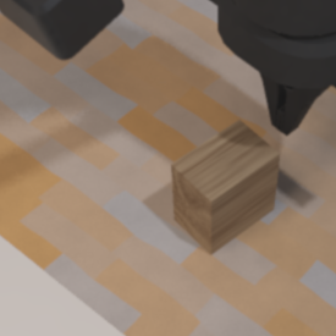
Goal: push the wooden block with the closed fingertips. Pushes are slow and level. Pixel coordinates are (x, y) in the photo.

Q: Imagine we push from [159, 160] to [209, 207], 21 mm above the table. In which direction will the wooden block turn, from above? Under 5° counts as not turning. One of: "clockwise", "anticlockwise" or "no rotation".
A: anticlockwise
